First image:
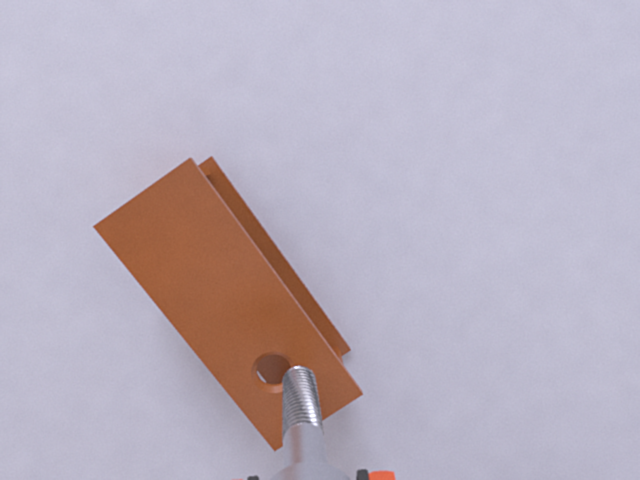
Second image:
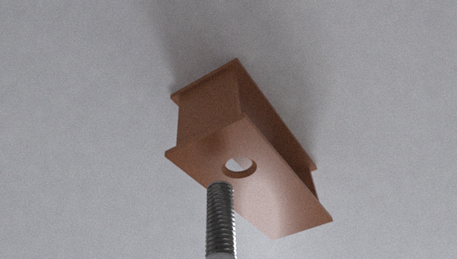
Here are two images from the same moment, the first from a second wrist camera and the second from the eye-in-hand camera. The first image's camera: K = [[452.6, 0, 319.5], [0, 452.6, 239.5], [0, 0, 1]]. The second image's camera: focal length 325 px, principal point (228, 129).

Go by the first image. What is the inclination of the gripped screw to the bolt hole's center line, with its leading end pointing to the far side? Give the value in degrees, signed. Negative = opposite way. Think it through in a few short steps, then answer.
Leading end at (299, 380)
30 mm back along its center line: (304, 449)
If it were straight, that would be at (300, 447)
The difference has a component of 2.4 px to the far side
At about 3.95 px/mm, that's 2.4 / 3.95 = 0.6 mm
Its back end leans asin(0.6 / 30) = 1° that way, so its leading end points to the near side
Answer: -1
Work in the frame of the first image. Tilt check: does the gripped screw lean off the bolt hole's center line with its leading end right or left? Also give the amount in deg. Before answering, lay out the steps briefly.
Leading end at (299, 380)
30 mm back along its center line: (304, 449)
If it were straight, that would be at (300, 447)
The difference has a component of 4.5 px right
At about 4.42 px/mm, that's 4.5 / 4.42 = 1.0 mm
Its back end leans asin(1.0 / 30) = 2° that way, so its leading end points left
Answer: 2° left
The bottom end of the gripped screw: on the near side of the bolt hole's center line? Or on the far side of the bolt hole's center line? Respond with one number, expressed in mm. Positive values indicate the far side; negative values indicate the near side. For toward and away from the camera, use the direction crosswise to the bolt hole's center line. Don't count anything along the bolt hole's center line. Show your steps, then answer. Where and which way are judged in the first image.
The first image: leading end at (299, 380), bolt hole at (273, 372)
The second image: leading end at (219, 187), bolt hole at (239, 168)
Let g be the gap along the axis, d the offset away from the first image's camera, and s the offset to the right in the first image
s ≈ 7.7 mm
In the first image it looks 1.8 mm out along the axis: 0.46 g + 0.89 d - 0.05 s = 1.8
In the second image it looks 6.5 mm out along the axis: 0.8 g - 0.59 d - 0.1 s = 6.5
Solving: g = 7.9 mm, d = -1.6 mm
Answer: -1.6
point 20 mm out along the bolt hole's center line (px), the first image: (270, 408)
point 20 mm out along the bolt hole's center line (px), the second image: (243, 214)
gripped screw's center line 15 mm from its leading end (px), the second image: (220, 224)
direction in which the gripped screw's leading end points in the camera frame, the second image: [-0.03, -0.71, 0.71]
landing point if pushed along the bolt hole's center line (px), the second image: (219, 170)
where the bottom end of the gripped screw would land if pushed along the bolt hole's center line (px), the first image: (298, 368)
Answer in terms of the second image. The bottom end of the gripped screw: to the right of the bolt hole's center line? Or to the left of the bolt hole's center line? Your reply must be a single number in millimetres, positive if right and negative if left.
-7.8
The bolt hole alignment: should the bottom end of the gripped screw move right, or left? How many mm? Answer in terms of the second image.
7.8 mm right
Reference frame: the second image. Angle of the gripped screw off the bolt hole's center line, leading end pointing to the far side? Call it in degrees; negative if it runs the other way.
1
